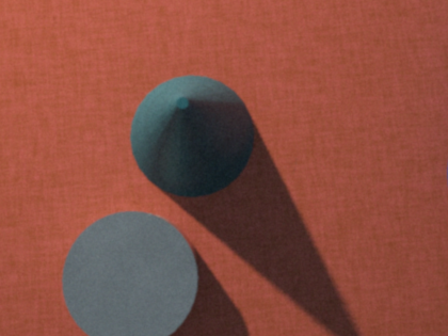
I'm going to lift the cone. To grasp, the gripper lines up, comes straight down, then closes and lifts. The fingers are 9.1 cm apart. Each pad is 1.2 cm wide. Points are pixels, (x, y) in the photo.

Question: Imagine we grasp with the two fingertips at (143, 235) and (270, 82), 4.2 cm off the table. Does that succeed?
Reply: No.
